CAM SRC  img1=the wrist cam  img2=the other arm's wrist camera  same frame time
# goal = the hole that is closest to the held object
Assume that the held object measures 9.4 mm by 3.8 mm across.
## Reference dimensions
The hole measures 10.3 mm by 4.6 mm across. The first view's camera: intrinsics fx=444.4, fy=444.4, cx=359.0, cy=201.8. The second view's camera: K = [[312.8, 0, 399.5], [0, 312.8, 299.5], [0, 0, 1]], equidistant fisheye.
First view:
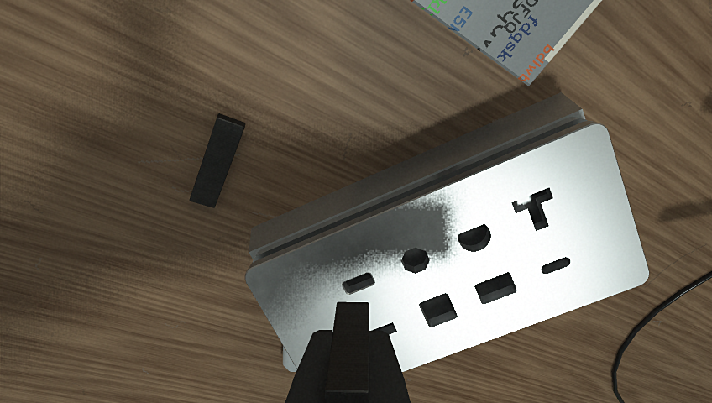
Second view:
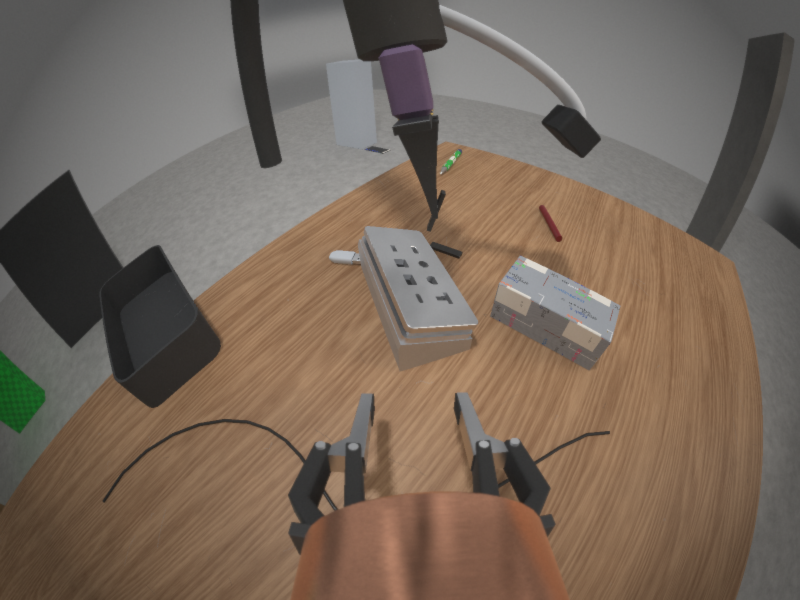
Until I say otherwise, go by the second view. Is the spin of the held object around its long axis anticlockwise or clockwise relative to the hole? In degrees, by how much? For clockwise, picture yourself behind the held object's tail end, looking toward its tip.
clockwise, 25°
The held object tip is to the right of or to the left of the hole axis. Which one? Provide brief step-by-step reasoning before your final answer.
Tip at [428, 229], hole at [414, 249]
Gap along the axis ≈ 23.4 mm
Pushed straight in, it lands at [420, 250]
Its miss has a component of 5.1 px to the right
Scale that way ≈ 1.12 px/mm
Offset = 5.1 / 1.12 = 4.6 mm
Answer: right
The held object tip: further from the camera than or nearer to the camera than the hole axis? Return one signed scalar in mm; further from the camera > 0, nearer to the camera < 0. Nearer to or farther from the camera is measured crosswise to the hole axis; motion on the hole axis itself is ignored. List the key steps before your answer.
The second view: tip at [428, 229], hole at [414, 249]
The first view: tip at [353, 307], hole at [358, 283]
Let g be the gap along the axis, d the offset away from the second view's camera, and s the offset to the right in the second view
s ≈ 4.6 mm
In the second view it looks 21.2 mm out along the axis: 0.87 g + 0.49 d = 21.2
In the first view it looks -1.2 mm across the axis (right is positive): -1.0 d + 0.1 s = -1.2
Solving: g = 23.4 mm, d = 1.7 mm
Answer: 1.7
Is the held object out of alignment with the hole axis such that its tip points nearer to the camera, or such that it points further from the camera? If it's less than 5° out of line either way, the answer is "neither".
neither
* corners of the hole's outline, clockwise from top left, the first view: [341, 283], [369, 272], [374, 283], [347, 294]
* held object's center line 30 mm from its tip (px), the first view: [348, 378]
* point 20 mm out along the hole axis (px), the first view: [356, 315]
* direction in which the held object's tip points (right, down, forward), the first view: [0.02, -0.30, 0.95]
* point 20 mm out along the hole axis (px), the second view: [422, 231]
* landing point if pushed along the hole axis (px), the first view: [355, 270]
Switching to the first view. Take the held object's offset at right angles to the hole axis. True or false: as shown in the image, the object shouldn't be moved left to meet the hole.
True
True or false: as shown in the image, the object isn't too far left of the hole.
False
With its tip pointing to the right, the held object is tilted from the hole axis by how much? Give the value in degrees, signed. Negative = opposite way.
0
